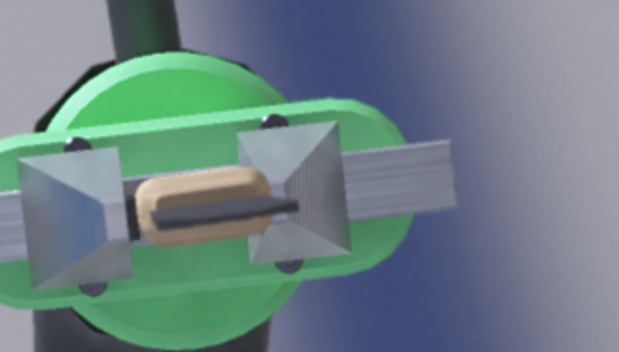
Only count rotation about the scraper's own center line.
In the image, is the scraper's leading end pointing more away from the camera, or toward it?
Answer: Toward
